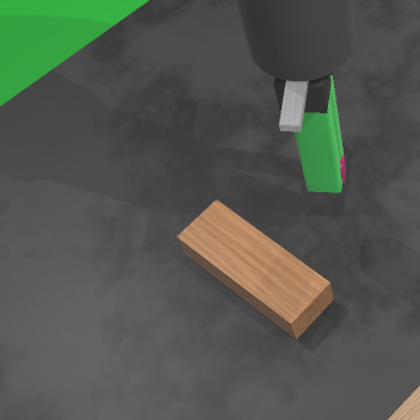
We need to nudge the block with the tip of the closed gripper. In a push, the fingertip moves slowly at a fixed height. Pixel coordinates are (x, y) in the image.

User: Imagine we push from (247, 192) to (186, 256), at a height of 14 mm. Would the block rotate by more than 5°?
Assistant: Yes.
